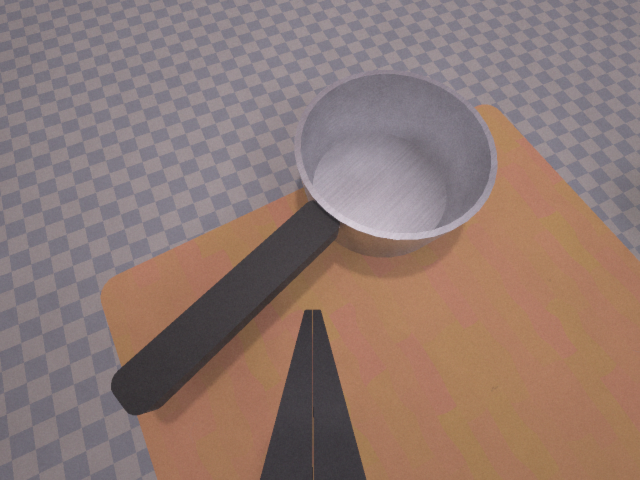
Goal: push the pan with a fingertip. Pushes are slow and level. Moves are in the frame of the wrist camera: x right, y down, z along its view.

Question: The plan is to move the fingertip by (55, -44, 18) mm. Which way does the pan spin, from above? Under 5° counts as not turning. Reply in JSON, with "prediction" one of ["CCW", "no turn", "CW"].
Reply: {"prediction": "CCW"}
